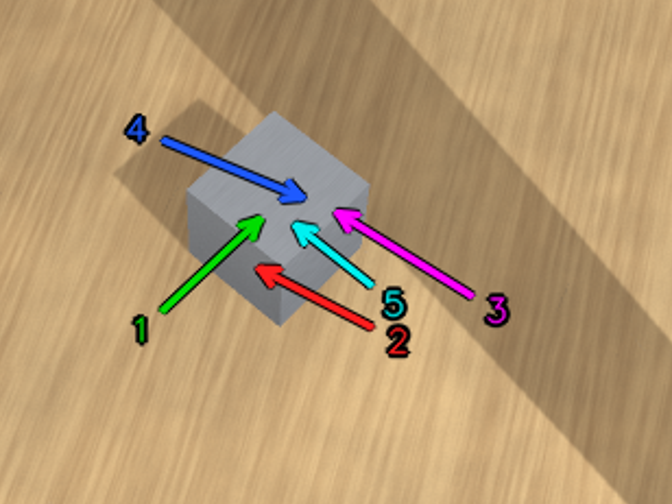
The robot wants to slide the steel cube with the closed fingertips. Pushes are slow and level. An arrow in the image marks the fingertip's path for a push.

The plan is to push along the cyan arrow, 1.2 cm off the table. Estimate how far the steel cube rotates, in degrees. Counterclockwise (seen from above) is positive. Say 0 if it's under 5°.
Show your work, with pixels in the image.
The push goes from [370, 284] to [296, 225].
In the image, it goes mostly left.
The center of mass is at [276, 219]. Projected to the push's height, it's at [276, 235].
The push's line passes above the center of mass.
Pushing left, above the center of mass, turns it counterclockwise.
Answer: 22
